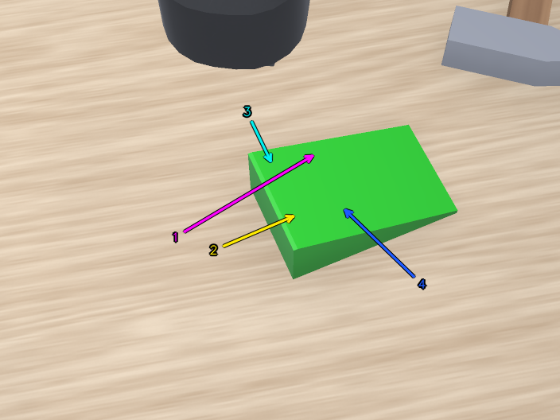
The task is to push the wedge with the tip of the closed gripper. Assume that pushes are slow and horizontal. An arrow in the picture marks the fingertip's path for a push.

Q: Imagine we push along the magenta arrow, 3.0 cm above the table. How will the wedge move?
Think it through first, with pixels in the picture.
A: The push goes from (184, 231) to (312, 156).
In the picture, it goes mostly right.
The center of mass is at (331, 198). Projected to the push's height, it's at (333, 181).
The push's line passes above the center of mass.
Pushing right, above the center of mass, turns it clockwise.
Answer: It slides, and turns clockwise by about 30° (seen from above).
